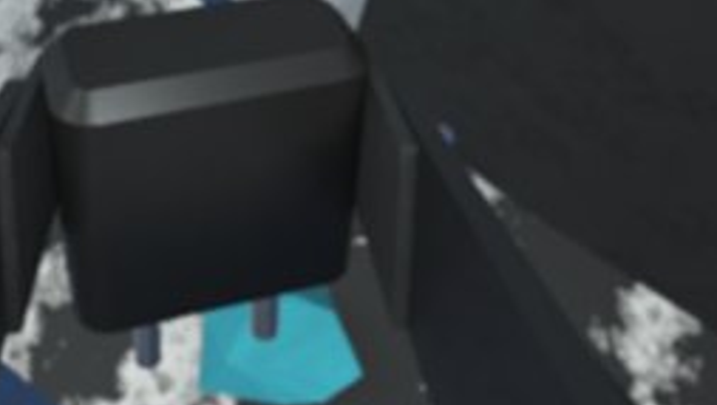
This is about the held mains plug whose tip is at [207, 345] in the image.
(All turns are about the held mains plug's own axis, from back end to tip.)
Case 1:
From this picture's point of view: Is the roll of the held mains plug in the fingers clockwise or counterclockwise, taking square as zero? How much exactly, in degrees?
Counterclockwise, 15°
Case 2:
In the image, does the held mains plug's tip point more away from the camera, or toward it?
Away
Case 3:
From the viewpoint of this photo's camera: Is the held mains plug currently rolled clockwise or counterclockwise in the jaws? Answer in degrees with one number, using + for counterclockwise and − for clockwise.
15
